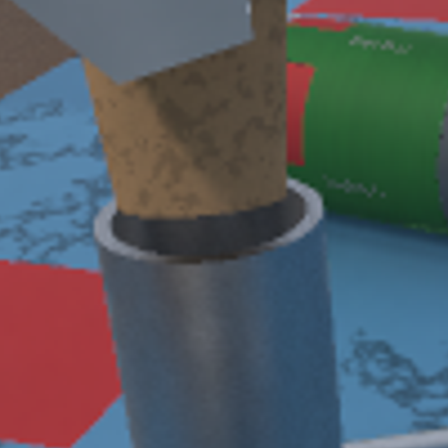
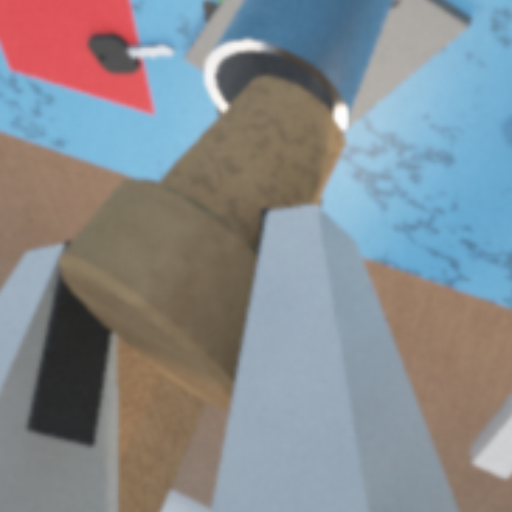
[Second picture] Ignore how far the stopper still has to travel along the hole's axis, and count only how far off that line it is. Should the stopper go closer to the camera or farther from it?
Farther
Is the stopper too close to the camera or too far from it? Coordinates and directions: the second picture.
Too close
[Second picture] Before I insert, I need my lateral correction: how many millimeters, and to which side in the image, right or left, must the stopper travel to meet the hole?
4.5 mm, left
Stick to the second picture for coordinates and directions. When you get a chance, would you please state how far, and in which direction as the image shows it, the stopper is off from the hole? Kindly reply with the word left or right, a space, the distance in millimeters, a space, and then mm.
right 4.5 mm
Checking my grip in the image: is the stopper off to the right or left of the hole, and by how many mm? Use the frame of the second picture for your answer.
Right, 4.5 mm
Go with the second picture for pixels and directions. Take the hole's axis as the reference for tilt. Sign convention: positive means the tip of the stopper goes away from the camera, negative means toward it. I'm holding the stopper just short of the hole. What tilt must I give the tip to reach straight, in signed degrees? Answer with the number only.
8
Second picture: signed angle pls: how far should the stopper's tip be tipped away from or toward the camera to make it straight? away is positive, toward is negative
+8°
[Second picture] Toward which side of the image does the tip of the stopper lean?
Right
